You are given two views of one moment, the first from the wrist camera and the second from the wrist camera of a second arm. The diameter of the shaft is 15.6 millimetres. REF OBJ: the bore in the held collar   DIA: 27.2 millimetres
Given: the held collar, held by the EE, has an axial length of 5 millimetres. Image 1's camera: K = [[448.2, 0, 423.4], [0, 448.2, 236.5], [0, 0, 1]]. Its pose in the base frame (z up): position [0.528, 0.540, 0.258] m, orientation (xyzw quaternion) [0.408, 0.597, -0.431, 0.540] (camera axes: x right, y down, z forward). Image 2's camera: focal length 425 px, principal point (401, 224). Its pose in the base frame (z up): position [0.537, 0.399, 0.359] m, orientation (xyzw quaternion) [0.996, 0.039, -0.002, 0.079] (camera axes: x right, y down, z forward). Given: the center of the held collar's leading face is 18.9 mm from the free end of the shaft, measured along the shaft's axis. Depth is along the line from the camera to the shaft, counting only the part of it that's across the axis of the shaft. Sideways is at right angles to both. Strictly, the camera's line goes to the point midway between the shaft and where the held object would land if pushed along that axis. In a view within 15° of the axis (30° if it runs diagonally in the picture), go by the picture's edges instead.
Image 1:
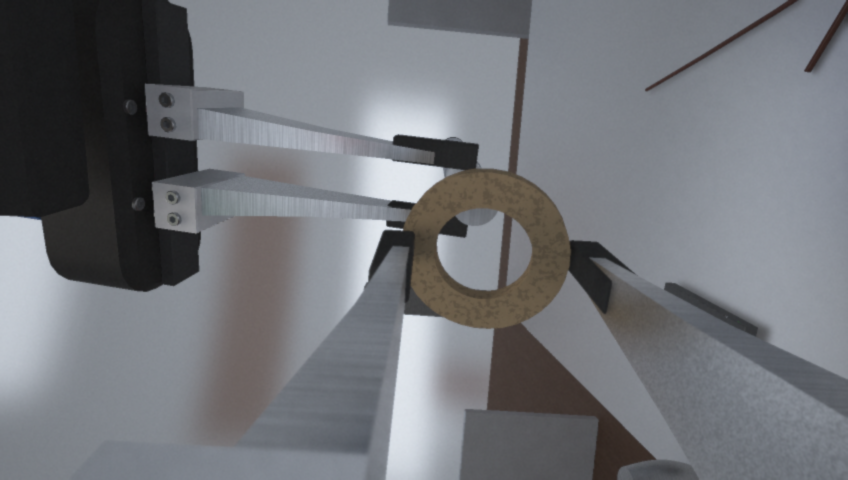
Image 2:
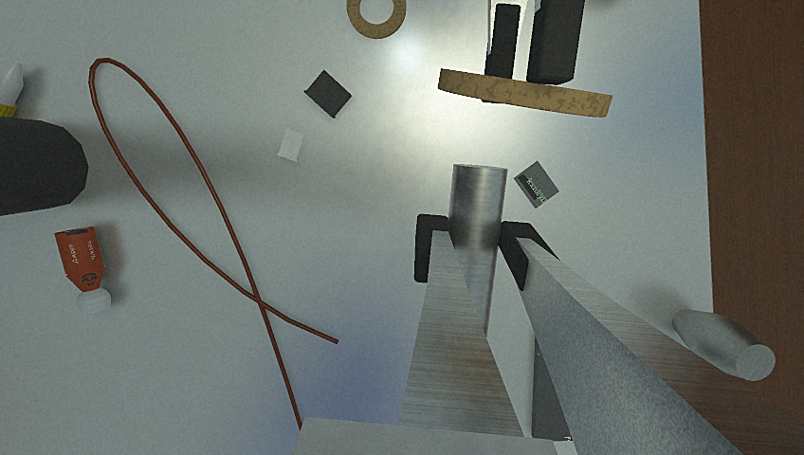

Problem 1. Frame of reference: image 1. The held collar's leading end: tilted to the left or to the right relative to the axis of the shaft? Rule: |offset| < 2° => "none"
Right

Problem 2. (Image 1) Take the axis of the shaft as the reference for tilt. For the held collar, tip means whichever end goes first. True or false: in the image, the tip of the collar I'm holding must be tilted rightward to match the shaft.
False

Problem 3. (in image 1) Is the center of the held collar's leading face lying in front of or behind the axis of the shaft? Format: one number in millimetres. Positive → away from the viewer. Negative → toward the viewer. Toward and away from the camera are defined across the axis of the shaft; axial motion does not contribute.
8.7

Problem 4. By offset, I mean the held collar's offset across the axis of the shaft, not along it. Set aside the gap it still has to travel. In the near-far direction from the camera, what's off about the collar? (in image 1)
It's too far from the camera.
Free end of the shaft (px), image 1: (475, 202)
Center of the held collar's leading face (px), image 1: (483, 248)
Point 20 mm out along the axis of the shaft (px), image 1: (482, 218)
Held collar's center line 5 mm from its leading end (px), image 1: (482, 254)
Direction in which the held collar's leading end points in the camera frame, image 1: [0.19, -0.34, 0.92]
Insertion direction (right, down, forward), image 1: [0.01, -0.29, 0.96]
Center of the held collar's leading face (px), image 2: (518, 101)
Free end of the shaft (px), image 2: (480, 166)
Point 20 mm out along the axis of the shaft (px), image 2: (488, 94)
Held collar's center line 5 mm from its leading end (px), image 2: (523, 83)
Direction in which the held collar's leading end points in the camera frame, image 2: [-0.15, 0.92, 0.36]
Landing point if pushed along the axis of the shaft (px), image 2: (510, 168)
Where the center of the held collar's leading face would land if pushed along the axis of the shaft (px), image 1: (477, 229)

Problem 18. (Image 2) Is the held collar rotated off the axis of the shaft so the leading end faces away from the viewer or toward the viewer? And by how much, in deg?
9° away

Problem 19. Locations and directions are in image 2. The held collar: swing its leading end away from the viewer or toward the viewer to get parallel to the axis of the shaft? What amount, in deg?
9° toward
